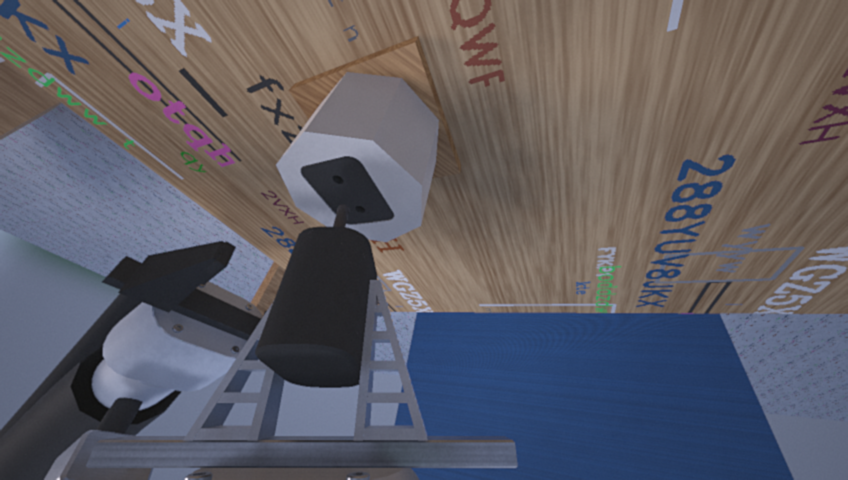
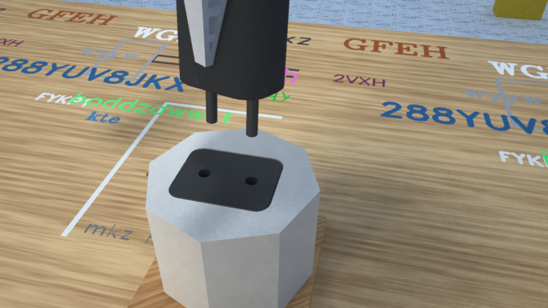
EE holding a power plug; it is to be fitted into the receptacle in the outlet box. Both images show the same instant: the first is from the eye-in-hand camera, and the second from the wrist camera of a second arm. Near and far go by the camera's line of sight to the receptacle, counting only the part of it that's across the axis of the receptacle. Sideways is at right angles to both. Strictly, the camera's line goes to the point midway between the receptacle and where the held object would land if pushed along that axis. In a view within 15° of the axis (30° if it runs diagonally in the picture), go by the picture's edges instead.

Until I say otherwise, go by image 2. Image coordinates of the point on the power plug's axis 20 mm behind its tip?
[231, 77]
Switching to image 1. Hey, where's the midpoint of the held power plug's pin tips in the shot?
[348, 224]
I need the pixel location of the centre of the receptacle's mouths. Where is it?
[349, 195]
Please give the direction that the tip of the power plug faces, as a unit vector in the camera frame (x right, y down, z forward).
[0.00, -0.76, 0.65]
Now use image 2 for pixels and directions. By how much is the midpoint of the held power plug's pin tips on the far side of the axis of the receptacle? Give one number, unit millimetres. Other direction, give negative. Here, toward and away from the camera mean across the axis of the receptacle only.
6.2
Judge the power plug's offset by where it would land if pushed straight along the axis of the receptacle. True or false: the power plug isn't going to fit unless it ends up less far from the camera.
True
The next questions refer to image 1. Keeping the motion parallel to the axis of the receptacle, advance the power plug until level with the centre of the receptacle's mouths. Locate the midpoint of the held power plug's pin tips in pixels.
[362, 193]
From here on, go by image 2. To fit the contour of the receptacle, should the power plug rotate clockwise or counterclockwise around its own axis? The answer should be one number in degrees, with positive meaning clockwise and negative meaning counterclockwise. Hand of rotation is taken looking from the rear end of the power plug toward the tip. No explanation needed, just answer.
-21
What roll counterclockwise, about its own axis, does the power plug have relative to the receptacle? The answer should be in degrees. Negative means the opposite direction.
-21
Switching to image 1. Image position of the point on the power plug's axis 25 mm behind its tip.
[337, 275]
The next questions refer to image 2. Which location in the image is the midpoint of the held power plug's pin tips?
[231, 128]
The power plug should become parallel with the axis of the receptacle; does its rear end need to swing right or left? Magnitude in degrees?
Left, 3°
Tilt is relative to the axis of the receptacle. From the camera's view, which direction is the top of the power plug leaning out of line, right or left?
Right
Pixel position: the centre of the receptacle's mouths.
[227, 177]
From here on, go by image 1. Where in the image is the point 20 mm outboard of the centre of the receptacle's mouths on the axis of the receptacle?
[334, 228]
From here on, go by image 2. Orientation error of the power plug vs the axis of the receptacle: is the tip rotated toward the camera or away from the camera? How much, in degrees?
Toward, 10°
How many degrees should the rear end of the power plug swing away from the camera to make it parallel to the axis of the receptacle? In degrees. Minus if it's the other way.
-10
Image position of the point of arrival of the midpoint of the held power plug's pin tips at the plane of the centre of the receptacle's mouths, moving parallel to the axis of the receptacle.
[233, 166]
